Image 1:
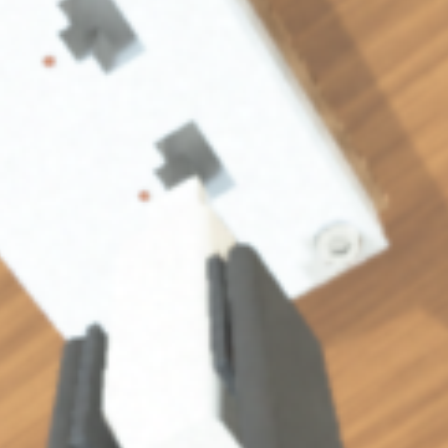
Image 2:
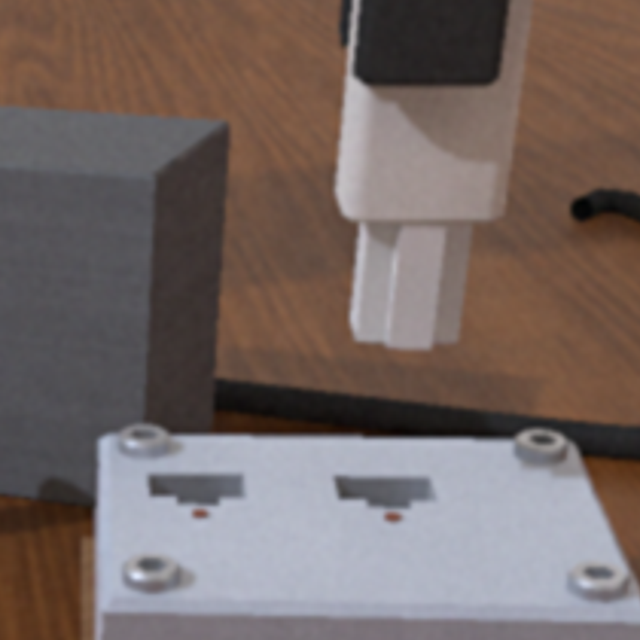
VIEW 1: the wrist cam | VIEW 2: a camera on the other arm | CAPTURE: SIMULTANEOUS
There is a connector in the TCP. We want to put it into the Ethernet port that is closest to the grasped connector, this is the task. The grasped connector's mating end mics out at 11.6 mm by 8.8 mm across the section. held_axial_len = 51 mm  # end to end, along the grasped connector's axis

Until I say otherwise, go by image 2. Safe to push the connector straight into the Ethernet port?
Yes. It's lined up and straight, so slide it straight in.

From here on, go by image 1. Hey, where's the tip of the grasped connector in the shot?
(198, 226)

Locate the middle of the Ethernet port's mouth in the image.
(195, 164)

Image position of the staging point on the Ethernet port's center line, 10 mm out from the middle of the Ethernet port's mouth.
(196, 193)

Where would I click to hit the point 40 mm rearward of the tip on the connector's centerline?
(205, 410)

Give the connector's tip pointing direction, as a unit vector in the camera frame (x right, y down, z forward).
[-0.01, -0.45, 0.89]

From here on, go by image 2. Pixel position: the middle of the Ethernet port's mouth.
(384, 488)

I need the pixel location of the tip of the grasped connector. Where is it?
(403, 332)

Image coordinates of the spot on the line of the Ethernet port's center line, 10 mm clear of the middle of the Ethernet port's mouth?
(393, 412)

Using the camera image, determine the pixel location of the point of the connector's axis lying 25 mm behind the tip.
(427, 118)

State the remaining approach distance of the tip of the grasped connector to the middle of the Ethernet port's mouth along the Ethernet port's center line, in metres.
0.020 m

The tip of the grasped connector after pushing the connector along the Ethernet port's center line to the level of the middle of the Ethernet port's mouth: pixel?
(384, 488)

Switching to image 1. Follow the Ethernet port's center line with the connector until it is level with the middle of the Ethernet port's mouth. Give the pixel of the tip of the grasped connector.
(195, 165)

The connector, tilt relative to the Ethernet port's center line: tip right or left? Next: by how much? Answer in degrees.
0.0 deg

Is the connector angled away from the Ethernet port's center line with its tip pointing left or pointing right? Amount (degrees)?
0.0 deg
